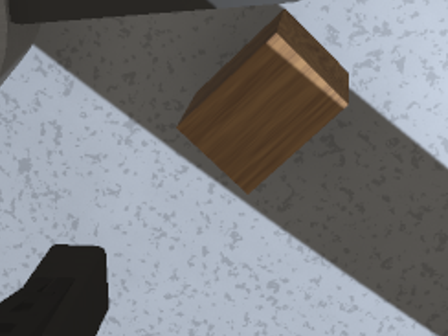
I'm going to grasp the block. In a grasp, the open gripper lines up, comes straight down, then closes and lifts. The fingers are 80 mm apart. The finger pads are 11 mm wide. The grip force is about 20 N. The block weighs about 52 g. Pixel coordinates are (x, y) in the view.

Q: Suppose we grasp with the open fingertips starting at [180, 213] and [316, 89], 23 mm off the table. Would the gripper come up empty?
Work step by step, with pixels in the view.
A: Way in: a finger hits the block at [329, 113].
Answer: Yes
